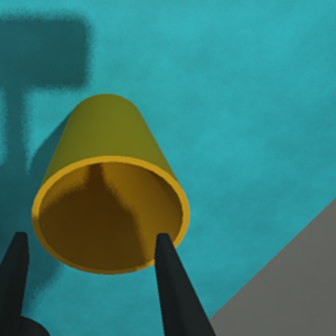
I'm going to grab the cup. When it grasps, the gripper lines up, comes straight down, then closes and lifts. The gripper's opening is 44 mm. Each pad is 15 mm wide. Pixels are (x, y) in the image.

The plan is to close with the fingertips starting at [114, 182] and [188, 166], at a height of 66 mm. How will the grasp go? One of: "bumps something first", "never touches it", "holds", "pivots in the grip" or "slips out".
holds
